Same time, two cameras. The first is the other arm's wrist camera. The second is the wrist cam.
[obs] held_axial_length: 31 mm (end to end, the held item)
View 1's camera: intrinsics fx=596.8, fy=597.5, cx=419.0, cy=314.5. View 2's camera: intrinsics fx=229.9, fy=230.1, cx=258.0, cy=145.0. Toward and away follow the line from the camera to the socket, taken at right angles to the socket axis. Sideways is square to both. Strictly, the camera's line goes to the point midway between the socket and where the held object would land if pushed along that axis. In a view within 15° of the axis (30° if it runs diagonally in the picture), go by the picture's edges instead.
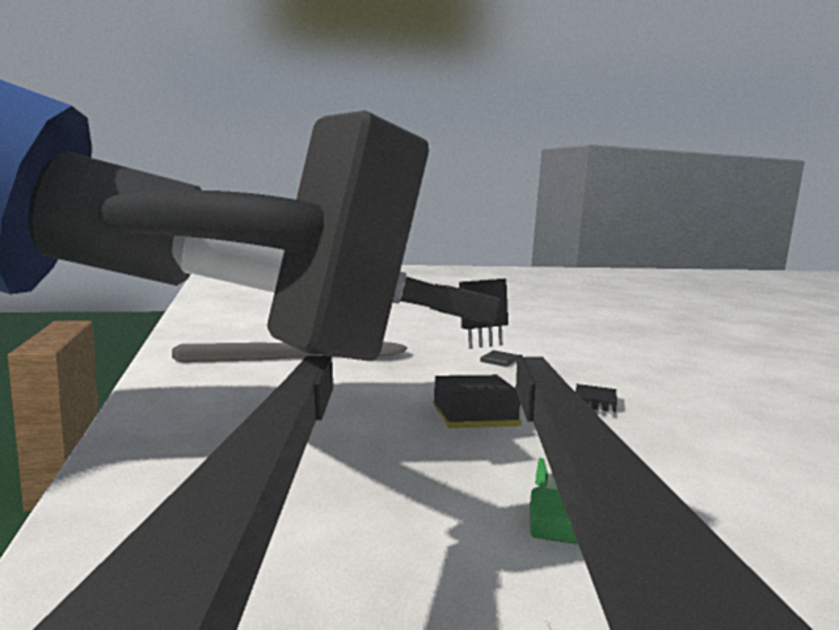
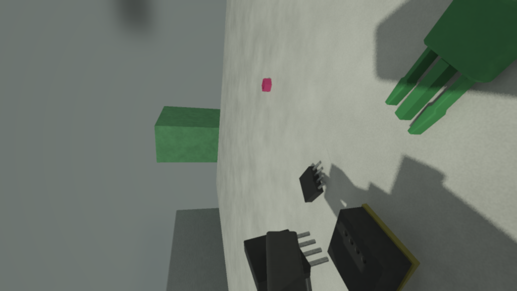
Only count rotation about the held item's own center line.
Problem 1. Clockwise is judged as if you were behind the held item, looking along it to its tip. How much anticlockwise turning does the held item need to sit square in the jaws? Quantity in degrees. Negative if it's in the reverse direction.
-7
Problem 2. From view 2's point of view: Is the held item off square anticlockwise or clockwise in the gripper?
anticlockwise
